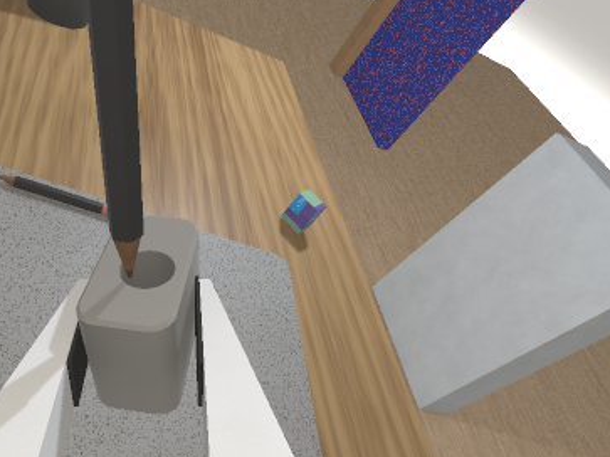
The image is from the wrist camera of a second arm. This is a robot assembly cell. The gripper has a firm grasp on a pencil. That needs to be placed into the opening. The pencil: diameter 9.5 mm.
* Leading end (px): (129, 277)
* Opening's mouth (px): (147, 268)
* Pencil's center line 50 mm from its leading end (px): (117, 107)
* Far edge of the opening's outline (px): (144, 250)
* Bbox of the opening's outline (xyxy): [119, 250, 175, 288]
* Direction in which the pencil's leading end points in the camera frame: [-0.01, 0.77, 0.64]
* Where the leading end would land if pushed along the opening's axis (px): (129, 277)
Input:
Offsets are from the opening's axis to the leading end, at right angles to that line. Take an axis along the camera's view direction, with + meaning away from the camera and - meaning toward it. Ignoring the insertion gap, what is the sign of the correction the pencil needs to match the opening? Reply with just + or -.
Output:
+
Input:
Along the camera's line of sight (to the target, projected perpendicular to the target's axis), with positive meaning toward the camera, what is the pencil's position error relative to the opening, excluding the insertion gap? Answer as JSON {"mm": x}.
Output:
{"mm": 2.9}
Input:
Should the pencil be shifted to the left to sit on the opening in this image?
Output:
No
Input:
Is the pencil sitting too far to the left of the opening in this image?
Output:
Yes
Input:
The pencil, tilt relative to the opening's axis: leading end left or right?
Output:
Left
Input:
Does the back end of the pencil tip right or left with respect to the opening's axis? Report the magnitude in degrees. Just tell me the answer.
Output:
Right, 3°
